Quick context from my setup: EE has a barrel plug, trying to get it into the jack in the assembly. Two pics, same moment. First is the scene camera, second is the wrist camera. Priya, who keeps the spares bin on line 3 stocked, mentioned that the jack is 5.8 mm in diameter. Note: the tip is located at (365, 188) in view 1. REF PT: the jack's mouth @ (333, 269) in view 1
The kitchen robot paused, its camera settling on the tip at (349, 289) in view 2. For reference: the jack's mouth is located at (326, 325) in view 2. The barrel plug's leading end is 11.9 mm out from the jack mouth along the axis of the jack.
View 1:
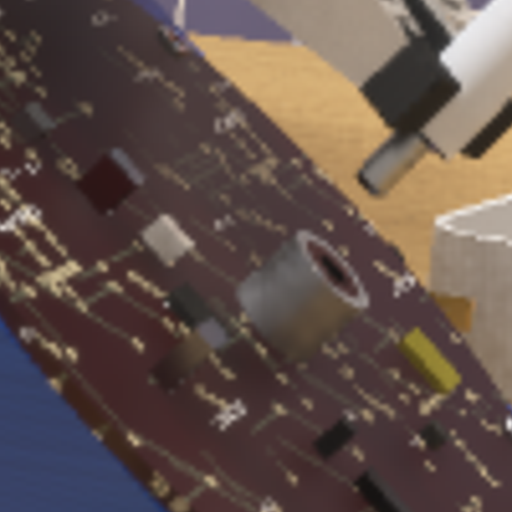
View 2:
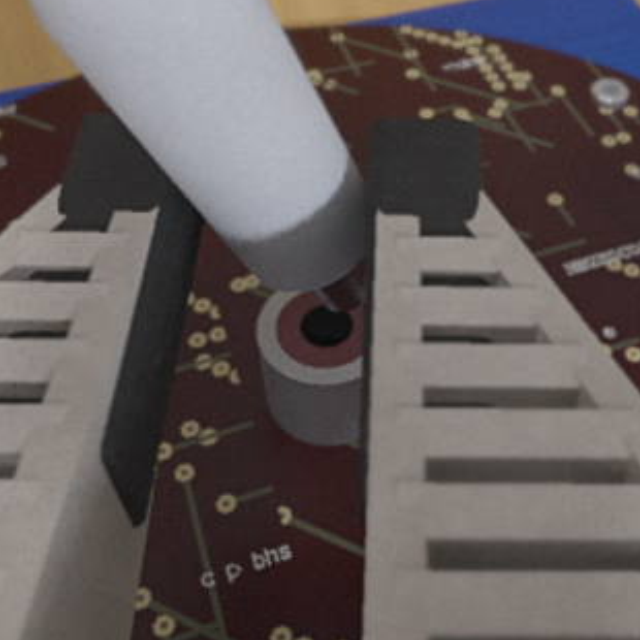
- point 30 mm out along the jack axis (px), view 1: (482, 132)

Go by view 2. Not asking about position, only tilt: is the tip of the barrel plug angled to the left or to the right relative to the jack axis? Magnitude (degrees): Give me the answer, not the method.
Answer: 17° right

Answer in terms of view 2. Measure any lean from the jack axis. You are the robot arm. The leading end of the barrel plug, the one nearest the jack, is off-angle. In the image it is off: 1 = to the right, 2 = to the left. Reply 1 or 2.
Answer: 1
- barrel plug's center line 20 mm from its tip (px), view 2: (267, 167)
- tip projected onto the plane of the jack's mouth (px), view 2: (352, 362)
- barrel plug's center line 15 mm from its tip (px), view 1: (438, 113)
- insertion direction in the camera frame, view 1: [-0.73, 0.68, 0.10]
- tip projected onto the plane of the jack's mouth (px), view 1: (306, 242)
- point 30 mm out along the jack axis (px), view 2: (311, 104)

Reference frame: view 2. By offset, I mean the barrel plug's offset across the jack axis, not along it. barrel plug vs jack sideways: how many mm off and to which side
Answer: 2.5 mm, right

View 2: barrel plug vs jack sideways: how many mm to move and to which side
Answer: 2.5 mm, left

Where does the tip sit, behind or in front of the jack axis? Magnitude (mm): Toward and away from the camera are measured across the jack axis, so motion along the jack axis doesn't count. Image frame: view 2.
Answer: 4.9 mm in front

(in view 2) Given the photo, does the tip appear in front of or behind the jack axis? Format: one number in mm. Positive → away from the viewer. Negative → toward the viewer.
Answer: -4.9

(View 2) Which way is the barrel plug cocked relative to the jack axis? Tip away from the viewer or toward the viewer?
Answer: away

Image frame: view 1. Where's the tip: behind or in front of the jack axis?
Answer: in front

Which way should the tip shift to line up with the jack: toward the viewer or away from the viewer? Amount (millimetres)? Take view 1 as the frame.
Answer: 0.8 mm away

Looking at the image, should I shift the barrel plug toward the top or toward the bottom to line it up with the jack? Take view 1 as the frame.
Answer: Shift it toward the bottom of the image.

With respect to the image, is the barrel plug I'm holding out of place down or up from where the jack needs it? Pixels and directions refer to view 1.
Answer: up
